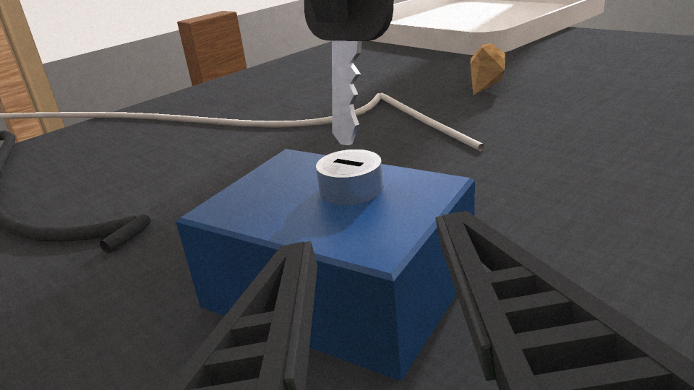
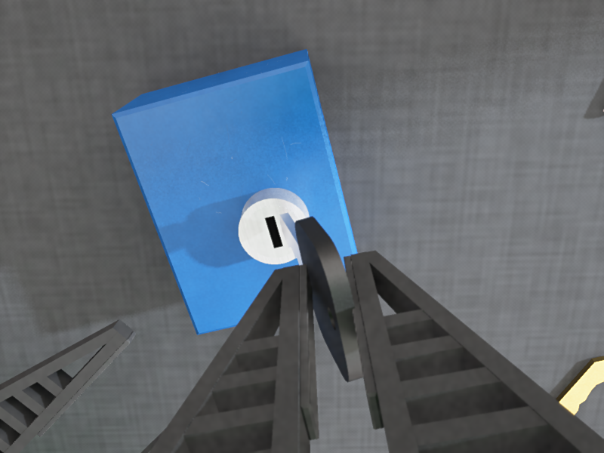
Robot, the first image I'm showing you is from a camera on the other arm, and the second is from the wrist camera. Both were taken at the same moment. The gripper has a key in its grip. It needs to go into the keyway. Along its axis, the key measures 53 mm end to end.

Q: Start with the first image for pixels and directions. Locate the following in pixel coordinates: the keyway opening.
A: (348, 162)

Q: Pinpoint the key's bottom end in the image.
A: (346, 144)

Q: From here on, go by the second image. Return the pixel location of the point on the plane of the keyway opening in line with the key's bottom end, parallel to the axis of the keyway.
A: (285, 220)

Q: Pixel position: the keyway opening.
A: (274, 232)

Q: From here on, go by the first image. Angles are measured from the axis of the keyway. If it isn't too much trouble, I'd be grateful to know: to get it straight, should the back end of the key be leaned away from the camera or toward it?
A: Toward

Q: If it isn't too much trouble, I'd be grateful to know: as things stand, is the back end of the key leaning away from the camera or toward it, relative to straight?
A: Away

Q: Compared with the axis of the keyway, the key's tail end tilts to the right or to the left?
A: right

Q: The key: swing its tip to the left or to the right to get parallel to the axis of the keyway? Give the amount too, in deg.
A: right, 6°

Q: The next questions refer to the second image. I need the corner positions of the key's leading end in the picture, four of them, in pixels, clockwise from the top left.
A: (279, 222), (288, 219), (290, 229), (282, 231)

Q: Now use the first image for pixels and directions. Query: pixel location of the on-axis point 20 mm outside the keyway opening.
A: (340, 92)

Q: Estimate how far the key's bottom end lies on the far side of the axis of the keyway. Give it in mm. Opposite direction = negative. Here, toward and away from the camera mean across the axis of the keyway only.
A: 4.4

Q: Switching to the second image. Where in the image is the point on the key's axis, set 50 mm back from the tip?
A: (343, 320)

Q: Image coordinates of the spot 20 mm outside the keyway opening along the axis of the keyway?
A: (270, 267)

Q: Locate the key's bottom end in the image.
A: (285, 225)

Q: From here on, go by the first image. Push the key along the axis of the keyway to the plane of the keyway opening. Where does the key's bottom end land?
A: (347, 156)

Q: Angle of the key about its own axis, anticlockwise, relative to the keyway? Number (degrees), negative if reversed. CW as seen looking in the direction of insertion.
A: -3

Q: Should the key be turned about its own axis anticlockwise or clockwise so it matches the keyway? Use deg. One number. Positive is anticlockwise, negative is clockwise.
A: 3

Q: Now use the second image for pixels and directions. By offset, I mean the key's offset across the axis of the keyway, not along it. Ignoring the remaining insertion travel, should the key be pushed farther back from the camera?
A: Yes.

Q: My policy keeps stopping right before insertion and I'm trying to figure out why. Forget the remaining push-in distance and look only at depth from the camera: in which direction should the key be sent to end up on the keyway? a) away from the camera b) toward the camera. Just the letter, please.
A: a

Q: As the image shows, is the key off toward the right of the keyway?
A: Yes
